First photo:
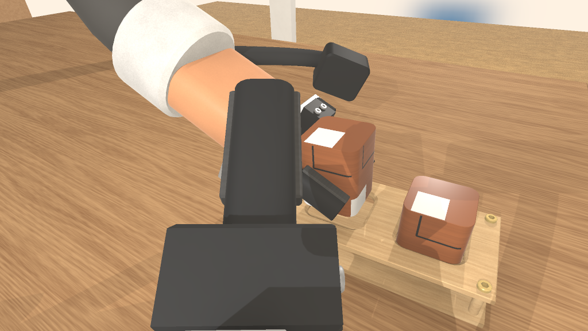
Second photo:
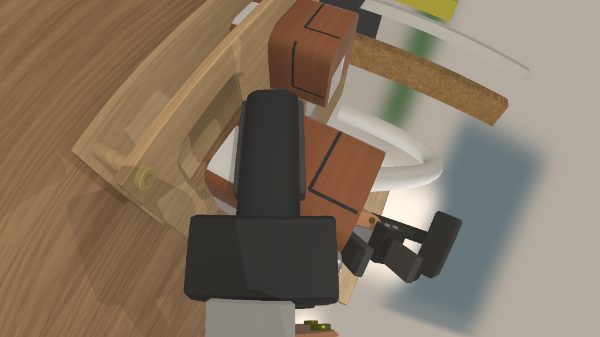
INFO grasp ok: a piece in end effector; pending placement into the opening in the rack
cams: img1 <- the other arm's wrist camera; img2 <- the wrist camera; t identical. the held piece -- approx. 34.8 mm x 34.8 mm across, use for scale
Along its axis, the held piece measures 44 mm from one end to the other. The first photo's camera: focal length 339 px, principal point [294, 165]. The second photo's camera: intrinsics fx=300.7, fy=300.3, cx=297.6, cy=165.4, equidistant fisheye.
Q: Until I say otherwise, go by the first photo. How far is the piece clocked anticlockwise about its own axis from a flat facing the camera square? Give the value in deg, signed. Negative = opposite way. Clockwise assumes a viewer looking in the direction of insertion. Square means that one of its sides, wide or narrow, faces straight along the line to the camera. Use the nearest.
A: -24
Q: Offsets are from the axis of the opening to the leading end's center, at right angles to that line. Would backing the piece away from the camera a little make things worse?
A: No
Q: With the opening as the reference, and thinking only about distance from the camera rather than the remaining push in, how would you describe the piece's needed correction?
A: Further from the camera
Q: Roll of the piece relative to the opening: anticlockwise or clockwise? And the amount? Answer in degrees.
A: clockwise, 1 degree
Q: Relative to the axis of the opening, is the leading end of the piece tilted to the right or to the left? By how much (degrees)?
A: right, 3 degrees
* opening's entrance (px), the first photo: [341, 203]
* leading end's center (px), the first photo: [338, 194]
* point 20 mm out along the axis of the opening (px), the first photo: [343, 178]
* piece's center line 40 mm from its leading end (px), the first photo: [338, 138]
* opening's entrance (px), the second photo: [221, 139]
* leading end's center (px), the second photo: [240, 156]
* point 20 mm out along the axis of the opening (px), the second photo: [271, 161]
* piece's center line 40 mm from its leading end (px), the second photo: [345, 207]
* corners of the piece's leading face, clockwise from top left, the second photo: [263, 89], [267, 144], [222, 213], [200, 173]
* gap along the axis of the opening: 8.5 mm
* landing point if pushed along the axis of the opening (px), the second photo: [220, 147]
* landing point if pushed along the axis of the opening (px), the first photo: [337, 204]
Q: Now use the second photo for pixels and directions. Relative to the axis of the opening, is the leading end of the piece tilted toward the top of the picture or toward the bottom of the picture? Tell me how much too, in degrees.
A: up, 3 degrees
